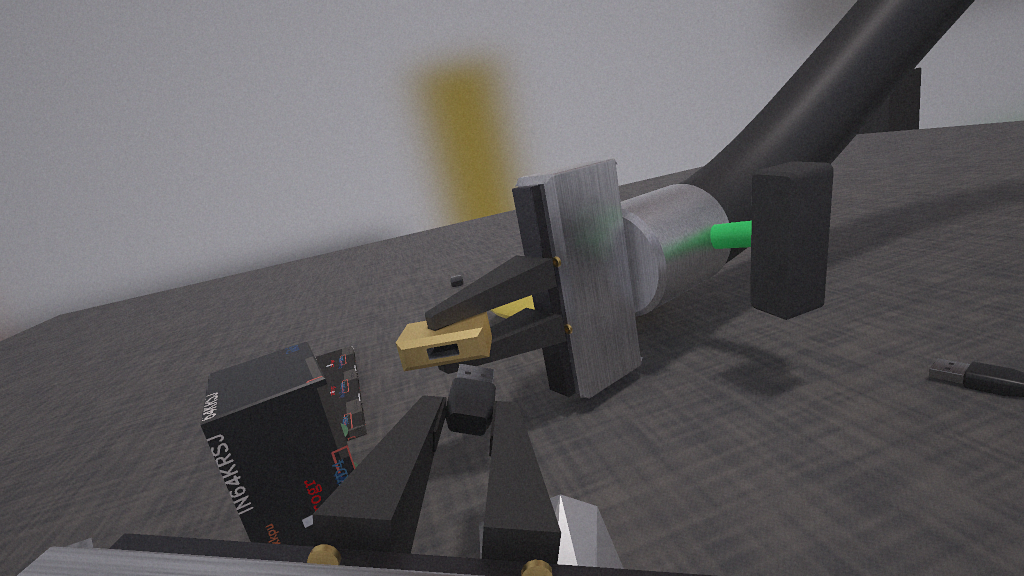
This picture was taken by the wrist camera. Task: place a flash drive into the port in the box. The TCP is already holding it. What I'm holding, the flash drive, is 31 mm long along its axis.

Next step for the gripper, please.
Turn the flash drive 21° anticlockwise, as seen from its rear end. Move the flash drive 14 mm to the left and 8 mm away from the viewer. Then guide it straight in.

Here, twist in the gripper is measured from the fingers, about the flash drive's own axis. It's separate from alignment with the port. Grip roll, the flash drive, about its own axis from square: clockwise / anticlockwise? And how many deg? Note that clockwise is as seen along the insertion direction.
6° clockwise

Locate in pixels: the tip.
[476, 371]

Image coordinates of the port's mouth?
[443, 351]

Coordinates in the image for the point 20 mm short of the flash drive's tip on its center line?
[470, 403]

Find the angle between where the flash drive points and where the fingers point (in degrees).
2

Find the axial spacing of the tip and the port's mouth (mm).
25

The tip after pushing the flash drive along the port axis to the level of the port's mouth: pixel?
[481, 343]

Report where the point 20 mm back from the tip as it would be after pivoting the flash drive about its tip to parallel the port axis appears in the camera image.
[470, 401]
